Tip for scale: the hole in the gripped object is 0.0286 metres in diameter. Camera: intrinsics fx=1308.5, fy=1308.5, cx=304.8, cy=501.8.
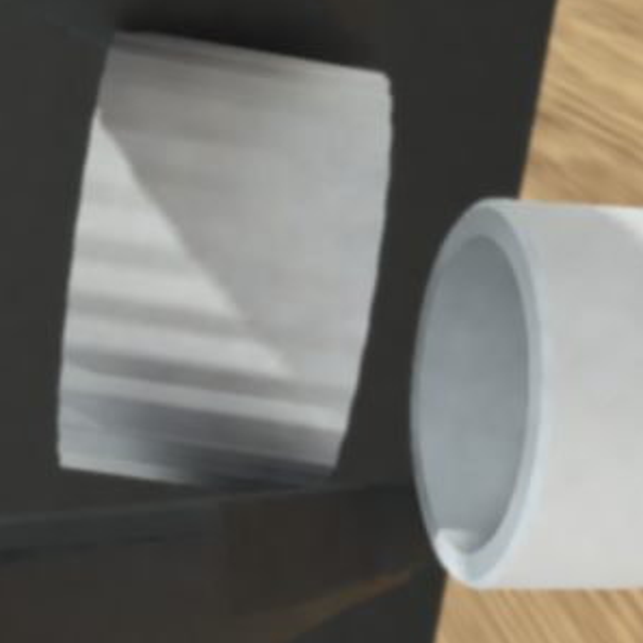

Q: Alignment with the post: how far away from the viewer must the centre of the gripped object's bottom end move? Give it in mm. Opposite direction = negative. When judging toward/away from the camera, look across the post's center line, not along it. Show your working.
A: Leading end at (344, 293), post at (467, 395)
Gap along the axis ≈ 6.3 mm
Pushed straight on, it lands at (419, 296)
Its miss has a component of 53.0 px away from the viewer
Scale that way ≈ 4.22 px/mm
Offset = 53.0 / 4.22 = 12.6 mm
Answer: -12.6

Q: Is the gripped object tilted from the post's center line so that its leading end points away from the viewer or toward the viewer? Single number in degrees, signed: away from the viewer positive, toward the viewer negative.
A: -8

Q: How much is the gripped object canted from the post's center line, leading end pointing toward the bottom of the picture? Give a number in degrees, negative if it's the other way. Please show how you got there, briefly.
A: Leading end at (344, 293)
20 mm back along its center line: (93, 252)
If it were straight, that would be at (90, 280)
The difference has a component of 29.7 px toward the top of the picture
At about 13.13 px/mm, that's 29.7 / 13.13 = 2.3 mm
Its rear end leans asin(2.3 / 20) = 7° that way, so its leading end points toward the bottom of the picture
Answer: 7
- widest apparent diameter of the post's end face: 374 px
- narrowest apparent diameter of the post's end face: 129 px
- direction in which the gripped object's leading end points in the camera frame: [0.98, 0.14, 0.11]
